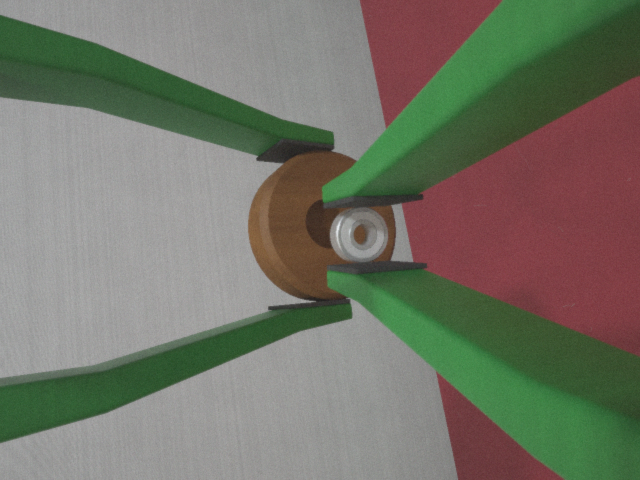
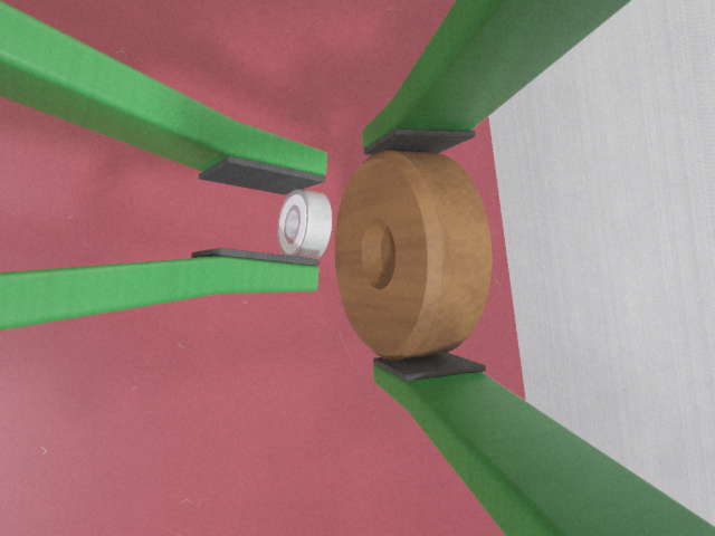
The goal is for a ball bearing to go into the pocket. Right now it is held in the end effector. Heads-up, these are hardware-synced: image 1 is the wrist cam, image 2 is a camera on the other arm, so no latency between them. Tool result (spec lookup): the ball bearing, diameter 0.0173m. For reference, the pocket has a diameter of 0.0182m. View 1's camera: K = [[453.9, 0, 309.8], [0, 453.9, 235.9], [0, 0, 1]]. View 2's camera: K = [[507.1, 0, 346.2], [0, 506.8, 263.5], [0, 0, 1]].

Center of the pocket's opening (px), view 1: (329, 223)
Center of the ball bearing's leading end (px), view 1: (355, 235)
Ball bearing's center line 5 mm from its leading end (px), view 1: (362, 234)
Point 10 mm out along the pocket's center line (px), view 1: (342, 217)
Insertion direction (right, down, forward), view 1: [-0.41, 0.17, 0.90]
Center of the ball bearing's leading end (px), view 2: (313, 227)
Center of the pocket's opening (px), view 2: (377, 254)
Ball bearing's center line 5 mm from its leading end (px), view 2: (295, 224)
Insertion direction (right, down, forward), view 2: [0.91, -0.05, 0.42]
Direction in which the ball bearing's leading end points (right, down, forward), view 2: [0.85, 0.10, 0.53]
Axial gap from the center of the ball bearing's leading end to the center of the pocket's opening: 17 mm
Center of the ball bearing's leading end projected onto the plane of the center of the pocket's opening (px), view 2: (376, 226)
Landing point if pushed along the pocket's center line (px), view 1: (331, 243)

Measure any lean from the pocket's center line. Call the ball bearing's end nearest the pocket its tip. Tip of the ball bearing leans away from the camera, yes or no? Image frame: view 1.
Yes

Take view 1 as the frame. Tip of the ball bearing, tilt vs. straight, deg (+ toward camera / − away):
-9.0°

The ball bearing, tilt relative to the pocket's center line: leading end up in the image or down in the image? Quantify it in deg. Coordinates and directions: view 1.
Up, 5.7 deg

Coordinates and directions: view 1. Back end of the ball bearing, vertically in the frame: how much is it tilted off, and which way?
5.7°, down
